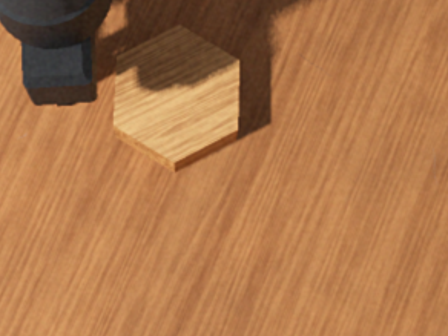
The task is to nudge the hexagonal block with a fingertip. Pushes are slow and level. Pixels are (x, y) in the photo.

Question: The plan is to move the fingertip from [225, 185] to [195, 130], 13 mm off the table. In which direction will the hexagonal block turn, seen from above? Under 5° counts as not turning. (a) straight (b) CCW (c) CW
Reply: a
